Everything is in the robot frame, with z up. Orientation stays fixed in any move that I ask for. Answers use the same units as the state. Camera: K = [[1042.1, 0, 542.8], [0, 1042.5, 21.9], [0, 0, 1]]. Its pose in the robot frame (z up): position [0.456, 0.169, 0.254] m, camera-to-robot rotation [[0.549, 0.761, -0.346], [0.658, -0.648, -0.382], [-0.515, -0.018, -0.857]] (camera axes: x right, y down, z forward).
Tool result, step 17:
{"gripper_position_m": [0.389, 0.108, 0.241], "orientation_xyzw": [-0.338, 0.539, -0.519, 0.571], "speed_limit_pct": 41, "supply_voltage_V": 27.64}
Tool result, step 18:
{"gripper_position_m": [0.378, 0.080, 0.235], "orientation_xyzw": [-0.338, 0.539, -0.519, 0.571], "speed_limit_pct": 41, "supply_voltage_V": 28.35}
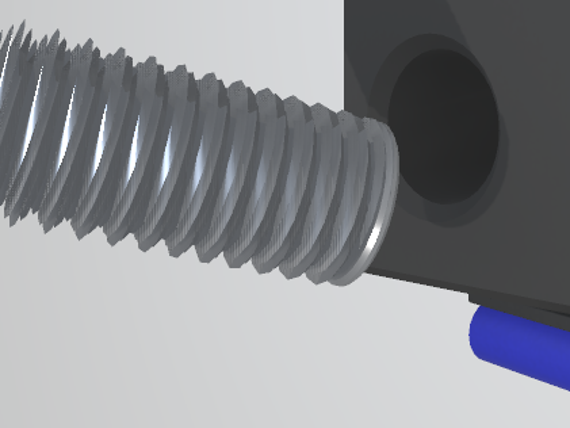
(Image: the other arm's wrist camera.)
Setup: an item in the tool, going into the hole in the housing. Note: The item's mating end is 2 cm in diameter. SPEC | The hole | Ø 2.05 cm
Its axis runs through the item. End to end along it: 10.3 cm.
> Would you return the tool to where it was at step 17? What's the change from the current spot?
[0.011, 0.028, 0.006]

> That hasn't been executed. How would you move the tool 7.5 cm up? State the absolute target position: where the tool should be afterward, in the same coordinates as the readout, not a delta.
[0.378, 0.080, 0.310]

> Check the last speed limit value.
41%

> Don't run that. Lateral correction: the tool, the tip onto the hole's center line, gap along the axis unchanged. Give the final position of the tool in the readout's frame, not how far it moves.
[0.370, 0.082, 0.234]
